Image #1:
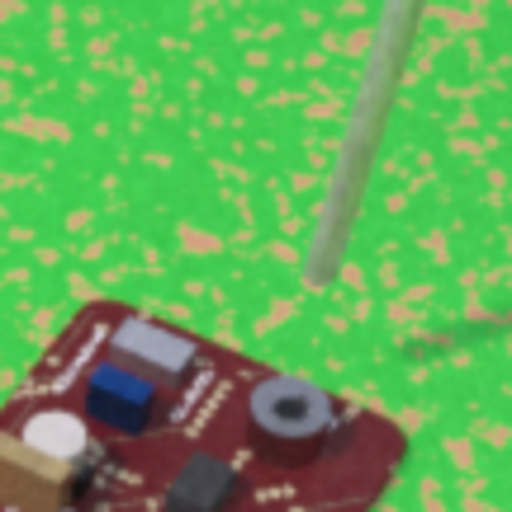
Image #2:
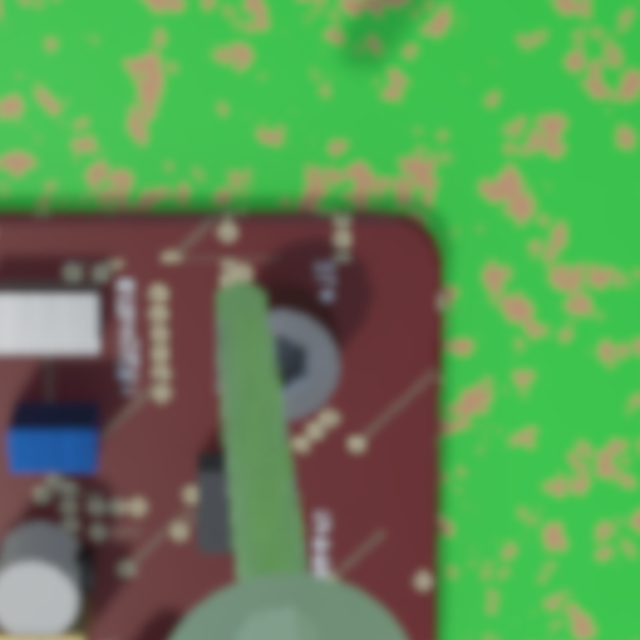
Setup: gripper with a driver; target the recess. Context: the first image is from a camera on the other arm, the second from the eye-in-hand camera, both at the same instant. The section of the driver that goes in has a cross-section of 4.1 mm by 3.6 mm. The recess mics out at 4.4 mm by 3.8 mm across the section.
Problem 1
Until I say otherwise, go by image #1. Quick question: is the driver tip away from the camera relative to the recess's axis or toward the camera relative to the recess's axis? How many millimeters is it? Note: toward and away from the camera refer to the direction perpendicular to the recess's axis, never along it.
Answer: away, 10.0 mm
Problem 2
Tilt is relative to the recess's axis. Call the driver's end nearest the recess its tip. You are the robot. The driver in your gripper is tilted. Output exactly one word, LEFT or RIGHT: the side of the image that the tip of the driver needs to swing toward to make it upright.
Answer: RIGHT
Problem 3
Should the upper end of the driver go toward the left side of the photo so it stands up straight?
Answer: Yes
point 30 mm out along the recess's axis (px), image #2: (272, 529)
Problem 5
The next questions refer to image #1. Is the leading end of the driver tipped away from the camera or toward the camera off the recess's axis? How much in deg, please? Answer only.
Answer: toward, 3.9 degrees
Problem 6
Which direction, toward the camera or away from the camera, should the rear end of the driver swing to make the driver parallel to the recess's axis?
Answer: toward
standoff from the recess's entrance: 11.6 mm
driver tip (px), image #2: (239, 304)
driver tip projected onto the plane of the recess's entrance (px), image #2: (244, 250)
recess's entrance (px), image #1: (290, 406)
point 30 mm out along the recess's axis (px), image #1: (325, 222)
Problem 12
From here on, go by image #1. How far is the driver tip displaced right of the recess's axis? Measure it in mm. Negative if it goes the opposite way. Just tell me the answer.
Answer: 0.4
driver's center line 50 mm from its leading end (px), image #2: (268, 536)
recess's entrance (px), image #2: (280, 366)
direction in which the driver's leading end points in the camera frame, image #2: [-0.06, -0.43, 0.90]
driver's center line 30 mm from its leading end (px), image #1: (382, 75)
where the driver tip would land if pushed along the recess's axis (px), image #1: (305, 345)
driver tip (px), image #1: (318, 277)
